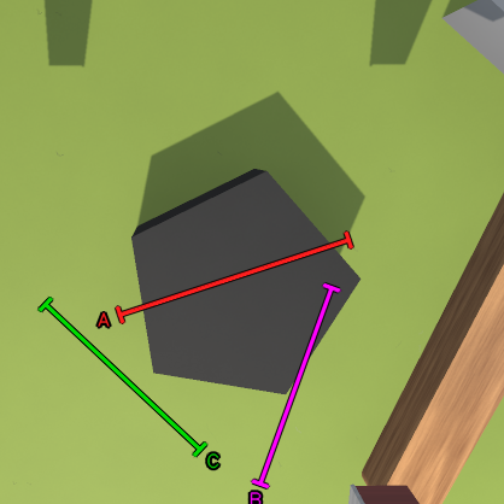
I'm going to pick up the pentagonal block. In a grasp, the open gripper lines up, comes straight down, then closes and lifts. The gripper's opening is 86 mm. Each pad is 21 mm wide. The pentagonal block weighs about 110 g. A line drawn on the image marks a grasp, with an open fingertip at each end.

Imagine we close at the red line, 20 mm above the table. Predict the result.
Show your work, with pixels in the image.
Open fingertips: (120, 314) and (348, 240)
Way in: clear.
The fingers overlap it by 10 mm from their tips.
Width at the pads: 75 mm
Once gripped, the pads press on it about 20° from head-on.
Weight: about 110 g
Center of mass: (235, 285), 4 mm horizontally from the middle of where it's gripped
The pads can hold that.
Answer: It's held firmly, and lifts cleanly.
